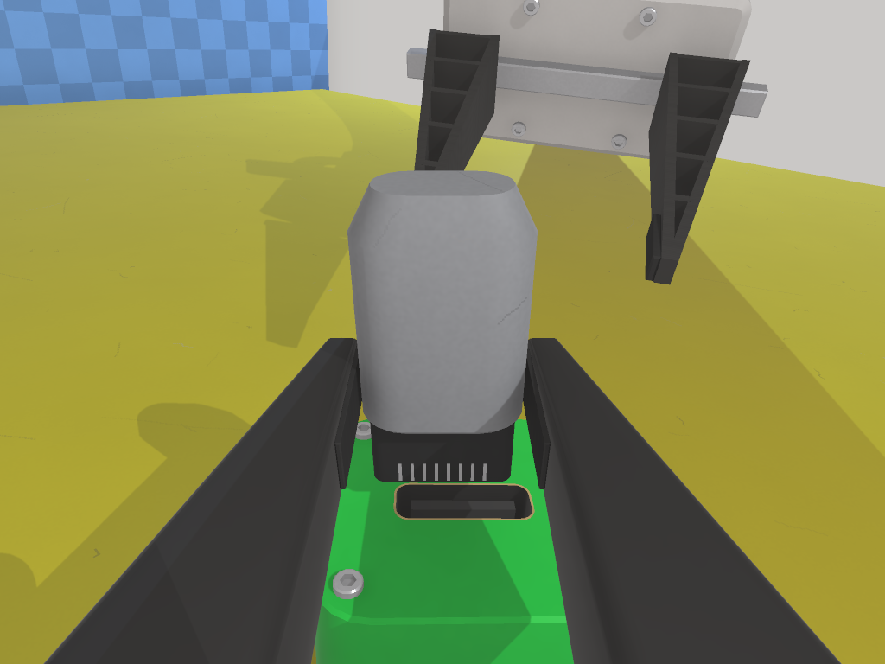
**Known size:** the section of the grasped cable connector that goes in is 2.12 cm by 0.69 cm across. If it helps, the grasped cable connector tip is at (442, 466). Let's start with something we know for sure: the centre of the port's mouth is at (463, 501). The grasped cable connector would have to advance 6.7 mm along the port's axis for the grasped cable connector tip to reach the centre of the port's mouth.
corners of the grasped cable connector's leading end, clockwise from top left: (377, 451), (507, 451), (511, 483), (373, 483)
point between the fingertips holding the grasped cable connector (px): (442, 356)
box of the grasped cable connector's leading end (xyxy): [373, 451, 511, 483]
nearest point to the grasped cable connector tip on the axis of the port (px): (466, 468)
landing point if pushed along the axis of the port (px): (440, 499)
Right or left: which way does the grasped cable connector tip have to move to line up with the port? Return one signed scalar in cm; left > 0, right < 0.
-0.38
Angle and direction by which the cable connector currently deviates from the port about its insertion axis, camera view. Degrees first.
3° clockwise
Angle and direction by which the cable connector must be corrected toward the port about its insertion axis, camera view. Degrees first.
3° counterclockwise
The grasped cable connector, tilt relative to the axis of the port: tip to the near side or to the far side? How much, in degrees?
far side, 4 degrees
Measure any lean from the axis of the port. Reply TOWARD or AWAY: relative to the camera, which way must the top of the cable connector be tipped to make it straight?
AWAY
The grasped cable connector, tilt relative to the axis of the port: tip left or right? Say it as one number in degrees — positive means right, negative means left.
3
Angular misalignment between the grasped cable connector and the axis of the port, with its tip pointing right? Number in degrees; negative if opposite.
3
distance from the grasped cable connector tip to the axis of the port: 0.38 cm
